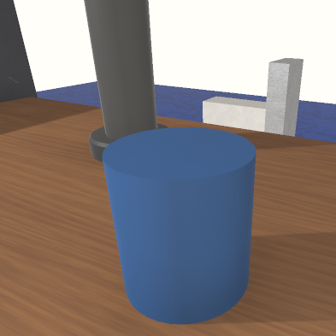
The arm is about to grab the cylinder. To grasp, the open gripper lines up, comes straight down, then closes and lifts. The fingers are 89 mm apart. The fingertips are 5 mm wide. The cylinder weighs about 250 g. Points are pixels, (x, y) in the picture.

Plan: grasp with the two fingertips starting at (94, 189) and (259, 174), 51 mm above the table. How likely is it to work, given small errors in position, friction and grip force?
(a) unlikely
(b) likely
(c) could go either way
c
